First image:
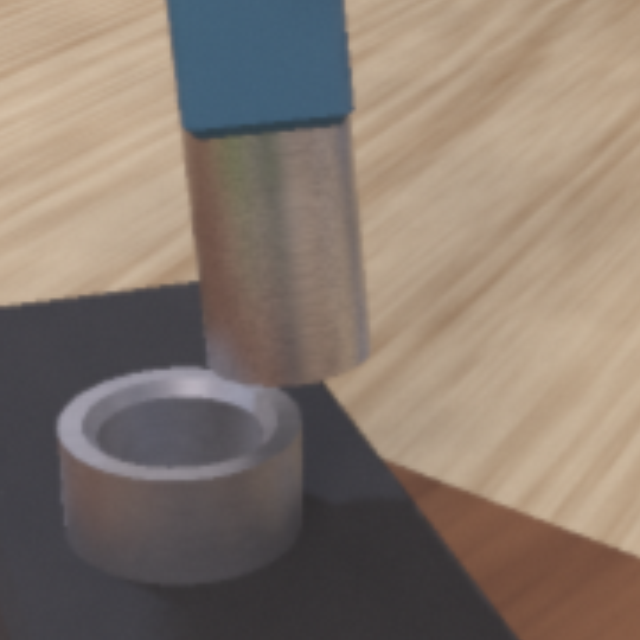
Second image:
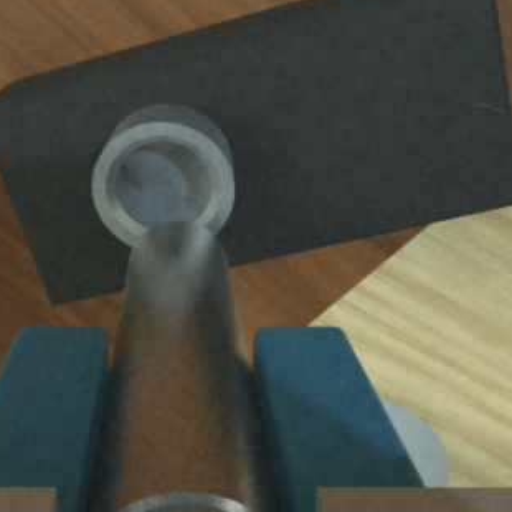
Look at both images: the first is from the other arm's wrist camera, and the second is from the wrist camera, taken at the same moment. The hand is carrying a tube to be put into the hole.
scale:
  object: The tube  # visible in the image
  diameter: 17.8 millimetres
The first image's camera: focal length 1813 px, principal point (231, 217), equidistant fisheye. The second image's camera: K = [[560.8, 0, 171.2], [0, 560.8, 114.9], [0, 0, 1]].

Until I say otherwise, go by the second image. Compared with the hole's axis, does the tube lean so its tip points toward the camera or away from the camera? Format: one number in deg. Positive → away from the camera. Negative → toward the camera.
5
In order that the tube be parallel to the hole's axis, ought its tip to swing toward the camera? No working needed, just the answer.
Yes
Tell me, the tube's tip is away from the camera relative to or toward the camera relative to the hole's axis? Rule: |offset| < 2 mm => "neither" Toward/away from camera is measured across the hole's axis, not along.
Away
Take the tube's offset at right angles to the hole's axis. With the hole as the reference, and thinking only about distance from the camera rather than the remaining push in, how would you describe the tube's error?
Further from the camera than the target
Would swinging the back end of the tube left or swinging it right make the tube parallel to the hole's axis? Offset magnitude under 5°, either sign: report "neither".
neither
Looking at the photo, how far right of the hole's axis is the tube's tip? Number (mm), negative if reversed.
4.8
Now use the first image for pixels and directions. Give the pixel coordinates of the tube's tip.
(290, 354)
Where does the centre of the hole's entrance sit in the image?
(179, 421)
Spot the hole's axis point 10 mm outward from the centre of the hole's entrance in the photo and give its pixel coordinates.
(176, 337)
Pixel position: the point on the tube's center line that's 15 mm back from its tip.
(276, 222)
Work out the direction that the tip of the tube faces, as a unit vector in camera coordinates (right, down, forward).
[0.11, 0.95, 0.29]
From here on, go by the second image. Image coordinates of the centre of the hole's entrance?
(162, 190)
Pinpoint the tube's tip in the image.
(177, 267)
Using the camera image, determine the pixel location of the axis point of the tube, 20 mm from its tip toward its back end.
(179, 331)
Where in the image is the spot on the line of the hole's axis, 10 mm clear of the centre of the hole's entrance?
(157, 214)
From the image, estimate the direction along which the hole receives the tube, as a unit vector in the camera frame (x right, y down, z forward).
[0.07, -0.28, 0.96]
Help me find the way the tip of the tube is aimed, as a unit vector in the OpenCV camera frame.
[0.00, -0.19, 0.98]
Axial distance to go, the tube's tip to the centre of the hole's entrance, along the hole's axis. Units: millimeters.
6.3 mm
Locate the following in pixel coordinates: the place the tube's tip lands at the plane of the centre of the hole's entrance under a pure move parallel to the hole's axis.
(179, 249)
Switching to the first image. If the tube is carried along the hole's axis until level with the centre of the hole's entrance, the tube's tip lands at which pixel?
(290, 405)
